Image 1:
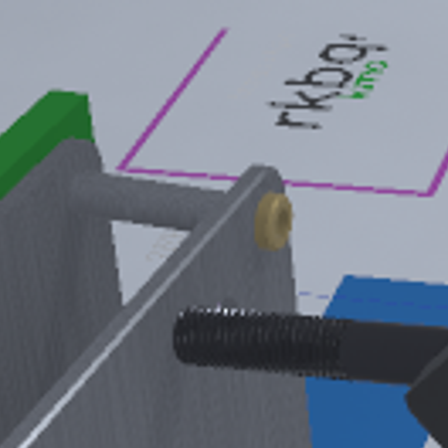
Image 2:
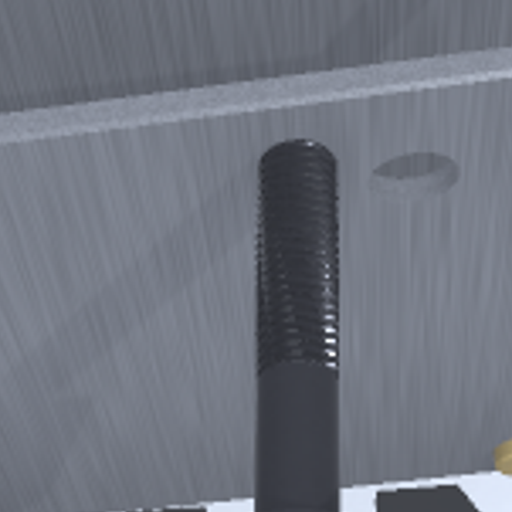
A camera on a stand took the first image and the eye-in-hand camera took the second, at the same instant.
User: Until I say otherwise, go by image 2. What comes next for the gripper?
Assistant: Swing the grasped object's tail end 4 degrees to the right and 9 degrees further from the camera, pivoting on its tip. Move the grasped object 8.4 mm to the right and 5.3 mm further from the camera. Then slide it straight in.
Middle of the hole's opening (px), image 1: (224, 329)
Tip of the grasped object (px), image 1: (188, 335)
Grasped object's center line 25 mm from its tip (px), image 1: (407, 354)
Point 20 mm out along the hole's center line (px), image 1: (403, 361)
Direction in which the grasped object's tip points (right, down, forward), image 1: [-0.83, -0.02, 0.56]
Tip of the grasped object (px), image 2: (297, 165)
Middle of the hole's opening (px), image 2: (413, 178)
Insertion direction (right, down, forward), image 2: [-0.07, -0.96, 0.27]
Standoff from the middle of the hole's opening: 0.6 mm
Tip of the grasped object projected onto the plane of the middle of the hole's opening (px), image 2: (296, 157)
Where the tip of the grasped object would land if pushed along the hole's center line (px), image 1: (182, 334)
